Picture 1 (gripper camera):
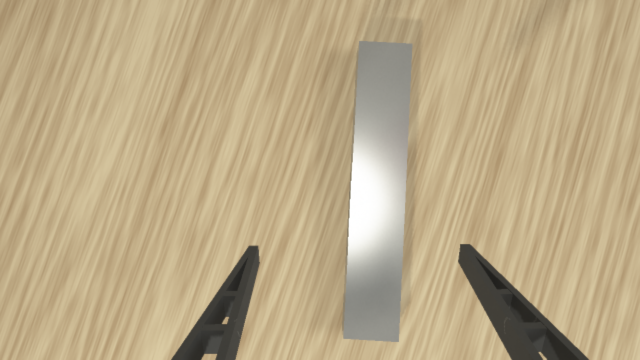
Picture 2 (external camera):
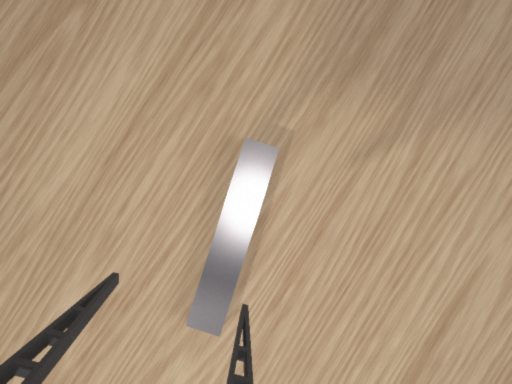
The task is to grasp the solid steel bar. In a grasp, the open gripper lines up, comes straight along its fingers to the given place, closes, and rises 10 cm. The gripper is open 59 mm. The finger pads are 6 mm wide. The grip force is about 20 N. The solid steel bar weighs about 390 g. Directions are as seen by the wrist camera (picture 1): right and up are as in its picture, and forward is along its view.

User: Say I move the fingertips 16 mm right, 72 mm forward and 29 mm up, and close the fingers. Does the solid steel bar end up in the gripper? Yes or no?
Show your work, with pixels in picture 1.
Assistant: Open fingertips: (315, 164) and (440, 163)
Their height above the table: 9 mm
Way in: clear.
The fingers overlap it by 8 mm from their tips.
Width at the pads: 25 mm
Once gripped, the pads press on it head-on.
Weight: about 390 g
Center of mass: (376, 188)
The pads can hold that.
Answer: Yes

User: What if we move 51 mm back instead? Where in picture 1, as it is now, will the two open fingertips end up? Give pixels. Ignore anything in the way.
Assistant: (214, 309) and (562, 307)

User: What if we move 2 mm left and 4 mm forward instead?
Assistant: (254, 251) and (447, 250)

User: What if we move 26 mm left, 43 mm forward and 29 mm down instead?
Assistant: (209, 307) and (356, 306)

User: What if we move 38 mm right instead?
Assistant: (386, 254) and (586, 252)

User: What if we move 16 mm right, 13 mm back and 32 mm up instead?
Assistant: (311, 143) and (535, 140)

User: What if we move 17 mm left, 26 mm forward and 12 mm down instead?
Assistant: (223, 274) and (387, 272)

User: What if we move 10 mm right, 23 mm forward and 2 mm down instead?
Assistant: (298, 249) and (466, 247)
